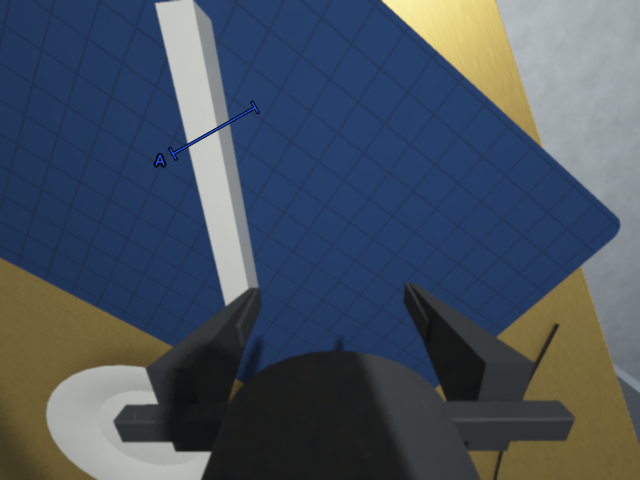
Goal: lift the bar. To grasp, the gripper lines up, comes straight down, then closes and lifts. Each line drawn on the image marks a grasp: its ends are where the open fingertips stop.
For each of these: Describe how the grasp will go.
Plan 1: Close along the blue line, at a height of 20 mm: It swings in the fingers, since they grip too far from its center of mass.
